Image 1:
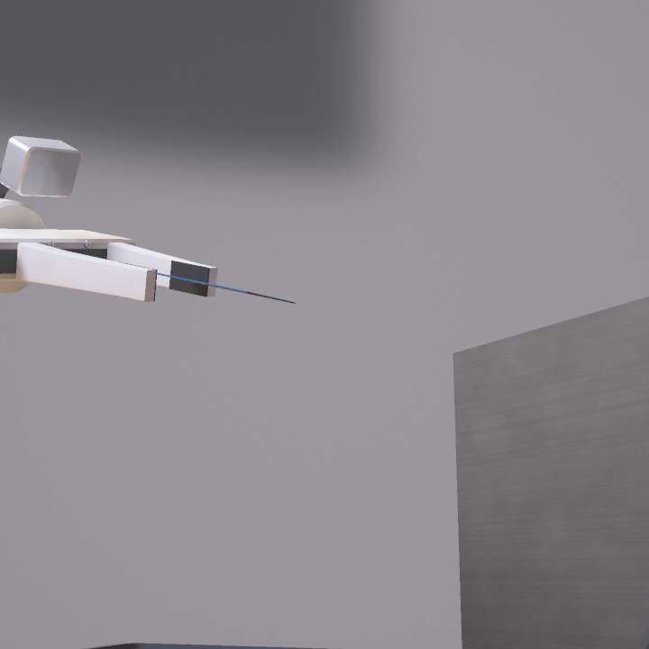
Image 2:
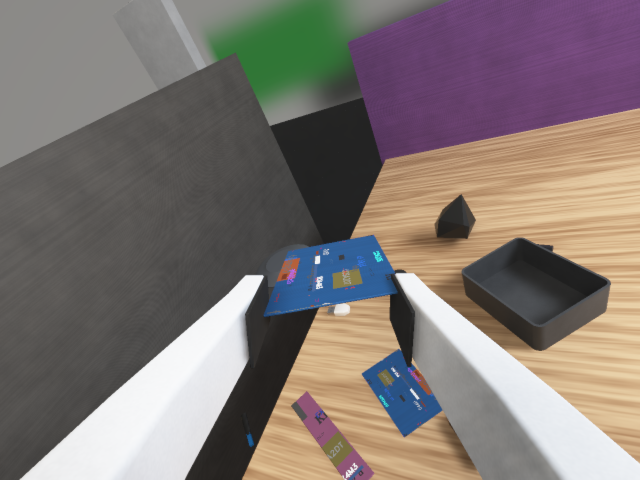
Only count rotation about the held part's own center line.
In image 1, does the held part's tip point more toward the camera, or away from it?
Toward

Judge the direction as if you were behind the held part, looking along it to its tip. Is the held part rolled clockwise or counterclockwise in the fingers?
Counterclockwise

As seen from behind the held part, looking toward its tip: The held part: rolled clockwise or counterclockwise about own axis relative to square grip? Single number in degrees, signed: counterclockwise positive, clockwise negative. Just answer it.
10

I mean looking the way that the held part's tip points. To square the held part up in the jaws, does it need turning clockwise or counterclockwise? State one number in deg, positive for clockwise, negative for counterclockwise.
10
